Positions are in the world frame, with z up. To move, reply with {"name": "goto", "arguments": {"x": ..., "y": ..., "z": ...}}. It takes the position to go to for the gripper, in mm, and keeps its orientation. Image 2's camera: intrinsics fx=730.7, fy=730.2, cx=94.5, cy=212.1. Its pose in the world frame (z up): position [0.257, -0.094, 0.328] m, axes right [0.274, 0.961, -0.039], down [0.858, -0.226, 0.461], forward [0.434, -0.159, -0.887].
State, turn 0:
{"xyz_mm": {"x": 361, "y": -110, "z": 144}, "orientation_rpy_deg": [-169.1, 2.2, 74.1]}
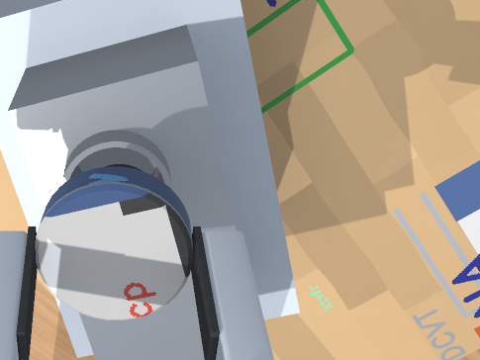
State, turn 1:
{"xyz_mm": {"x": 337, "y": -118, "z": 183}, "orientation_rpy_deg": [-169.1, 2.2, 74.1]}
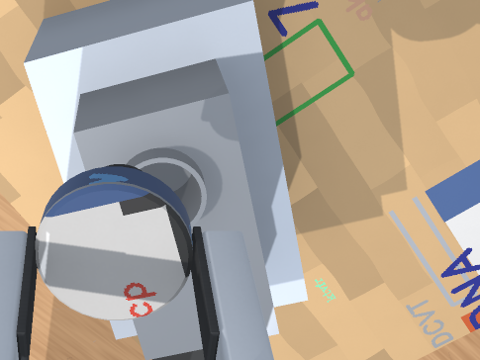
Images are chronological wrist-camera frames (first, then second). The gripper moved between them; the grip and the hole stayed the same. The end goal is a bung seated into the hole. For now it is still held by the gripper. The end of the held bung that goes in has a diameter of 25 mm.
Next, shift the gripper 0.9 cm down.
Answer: {"name": "goto", "arguments": {"x": 337, "y": -118, "z": 174}}
